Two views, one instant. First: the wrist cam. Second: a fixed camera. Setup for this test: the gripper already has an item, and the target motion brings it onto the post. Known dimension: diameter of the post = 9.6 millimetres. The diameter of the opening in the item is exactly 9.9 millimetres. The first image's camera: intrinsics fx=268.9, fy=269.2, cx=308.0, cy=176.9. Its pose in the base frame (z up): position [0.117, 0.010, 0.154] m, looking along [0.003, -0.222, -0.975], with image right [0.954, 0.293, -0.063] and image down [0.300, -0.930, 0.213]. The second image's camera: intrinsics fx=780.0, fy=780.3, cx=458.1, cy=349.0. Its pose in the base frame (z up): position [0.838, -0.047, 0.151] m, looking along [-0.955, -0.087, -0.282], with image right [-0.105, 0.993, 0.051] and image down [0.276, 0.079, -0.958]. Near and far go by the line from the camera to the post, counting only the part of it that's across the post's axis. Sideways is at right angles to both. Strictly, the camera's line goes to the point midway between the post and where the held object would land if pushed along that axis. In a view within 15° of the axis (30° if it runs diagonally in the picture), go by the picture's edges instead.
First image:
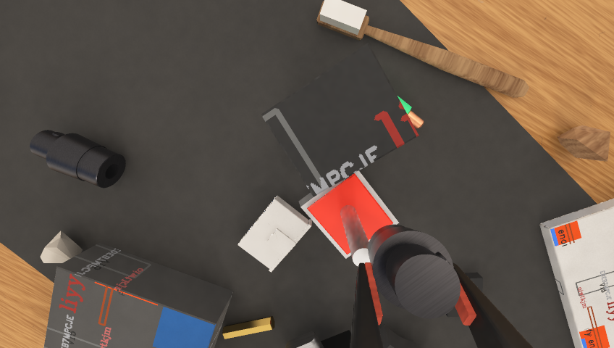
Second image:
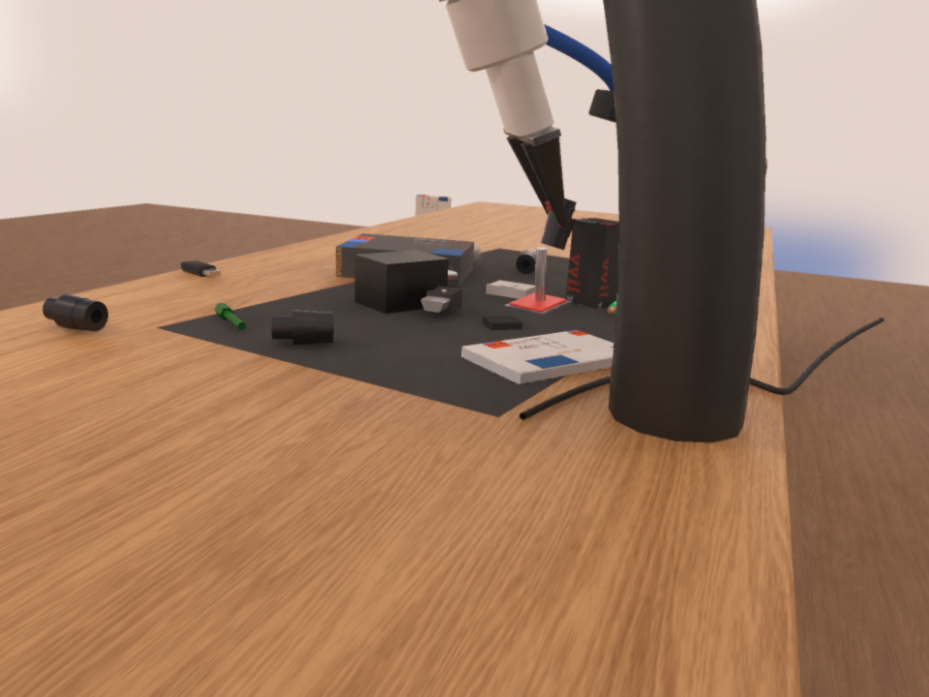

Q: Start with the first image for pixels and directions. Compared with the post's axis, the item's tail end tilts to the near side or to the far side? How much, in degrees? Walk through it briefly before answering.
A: If it were straight, the item would be seen about 36° from end-on
It's seen about 16° from end-on
Its tail end leans 36 - 16 = 20° to the near side, so its leading end points to the far side
Answer: Near side, 20°

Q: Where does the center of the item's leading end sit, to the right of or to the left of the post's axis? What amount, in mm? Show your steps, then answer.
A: Leading end at (394,250), post at (363,257)
Gap along the axis ≈ 3.9 mm
Pushed straight on, it lands at (391,245)
Its miss has a component of 30.7 px right
Scale that way ≈ 2.35 px/mm
Offset = 30.7 / 2.35 = 13.1 mm
Answer: Right, 13.1 mm

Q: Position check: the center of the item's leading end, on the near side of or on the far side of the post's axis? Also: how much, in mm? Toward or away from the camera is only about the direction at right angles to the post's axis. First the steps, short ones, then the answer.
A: The first image: leading end at (394,250), post at (363,257)
The second image: leading end at (552,246), post at (541,248)
Let g be the gap along the axis, d the offset away from the first image's camera, and s the offset to the right in the first image
s ≈ 13.1 mm
In the first image it looks 0.8 mm out along the axis: 0.58 g + 0.81 d - 0.08 s = 0.8
In the second image it looks 1.6 mm out along the axis: 0.97 g - 0.15 d - 0.17 s = 1.6
Solving: g = 3.9 mm, d = -0.5 mm
Answer: Near side, 0.5 mm
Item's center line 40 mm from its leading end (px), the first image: (424,283)
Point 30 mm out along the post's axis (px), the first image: (381,311)
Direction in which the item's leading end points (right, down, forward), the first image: [0.12, 0.05, 0.99]
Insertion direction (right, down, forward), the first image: [0.00, -0.29, 0.96]
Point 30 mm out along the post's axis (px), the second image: (542,214)
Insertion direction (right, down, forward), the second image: [0.01, 0.93, 0.36]
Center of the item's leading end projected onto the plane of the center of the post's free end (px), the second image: (552,251)

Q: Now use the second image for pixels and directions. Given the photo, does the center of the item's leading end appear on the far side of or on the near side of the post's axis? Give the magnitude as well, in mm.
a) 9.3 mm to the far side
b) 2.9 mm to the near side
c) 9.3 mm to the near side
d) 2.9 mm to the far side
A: c

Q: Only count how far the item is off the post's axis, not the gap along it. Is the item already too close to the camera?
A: Yes

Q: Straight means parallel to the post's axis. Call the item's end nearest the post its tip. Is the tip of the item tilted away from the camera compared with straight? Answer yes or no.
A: no
